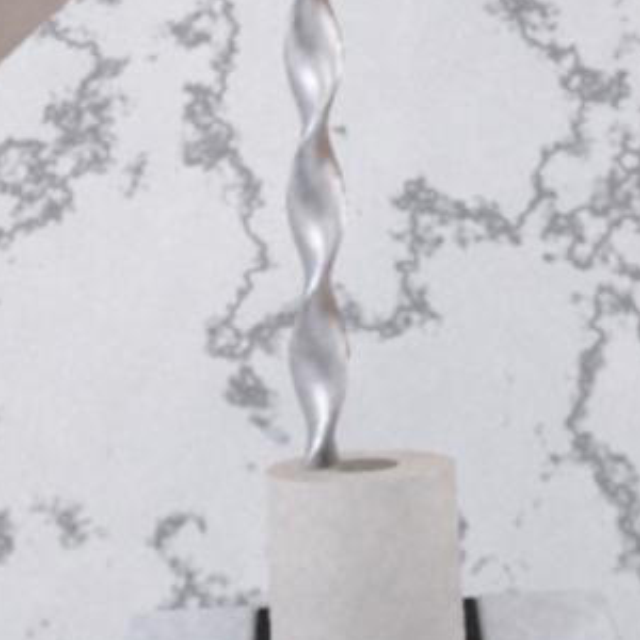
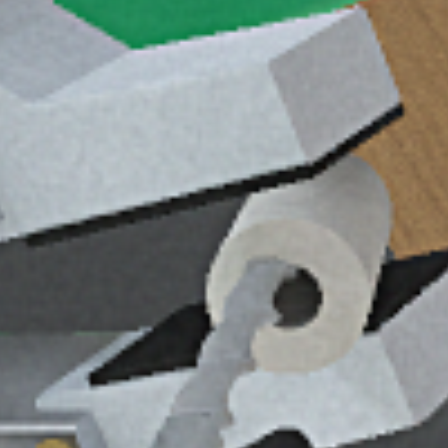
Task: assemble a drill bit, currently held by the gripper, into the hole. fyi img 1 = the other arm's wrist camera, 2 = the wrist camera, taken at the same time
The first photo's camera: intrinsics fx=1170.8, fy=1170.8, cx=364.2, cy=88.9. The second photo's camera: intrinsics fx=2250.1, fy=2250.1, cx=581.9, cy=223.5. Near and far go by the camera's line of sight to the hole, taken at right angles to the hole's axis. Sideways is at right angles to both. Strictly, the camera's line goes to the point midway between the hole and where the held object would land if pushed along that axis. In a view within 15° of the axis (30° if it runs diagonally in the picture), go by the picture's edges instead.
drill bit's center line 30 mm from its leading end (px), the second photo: [201, 418]
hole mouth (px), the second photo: [288, 297]
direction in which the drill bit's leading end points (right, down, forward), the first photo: [0.02, 0.99, -0.11]
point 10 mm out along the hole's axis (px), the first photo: [353, 306]
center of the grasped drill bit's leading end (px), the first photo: [321, 464]
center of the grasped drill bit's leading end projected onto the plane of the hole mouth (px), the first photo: [321, 467]
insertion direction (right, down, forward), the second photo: [-0.01, -0.25, 0.97]
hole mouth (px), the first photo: [360, 465]
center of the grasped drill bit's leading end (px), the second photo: [271, 269]
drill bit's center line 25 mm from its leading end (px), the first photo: [314, 75]
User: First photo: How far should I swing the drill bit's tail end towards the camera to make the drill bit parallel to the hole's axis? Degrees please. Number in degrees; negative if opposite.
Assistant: -2
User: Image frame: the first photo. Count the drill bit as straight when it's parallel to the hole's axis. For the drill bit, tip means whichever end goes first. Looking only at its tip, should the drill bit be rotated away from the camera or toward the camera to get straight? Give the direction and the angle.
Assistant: Toward the camera, 2°
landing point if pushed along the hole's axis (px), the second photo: [271, 268]
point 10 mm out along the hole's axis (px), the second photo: [272, 337]
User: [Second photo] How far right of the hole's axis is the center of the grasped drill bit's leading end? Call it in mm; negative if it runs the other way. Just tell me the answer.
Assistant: -2
